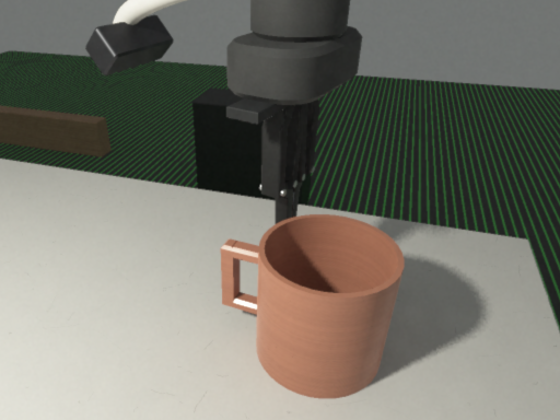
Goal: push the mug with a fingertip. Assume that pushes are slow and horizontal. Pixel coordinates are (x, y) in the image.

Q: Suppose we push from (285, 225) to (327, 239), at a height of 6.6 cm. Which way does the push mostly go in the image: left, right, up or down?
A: right

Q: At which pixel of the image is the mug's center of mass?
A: (313, 308)

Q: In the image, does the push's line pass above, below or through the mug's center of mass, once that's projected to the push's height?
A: Above it

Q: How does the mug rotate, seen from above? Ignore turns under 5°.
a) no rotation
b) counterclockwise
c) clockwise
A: c
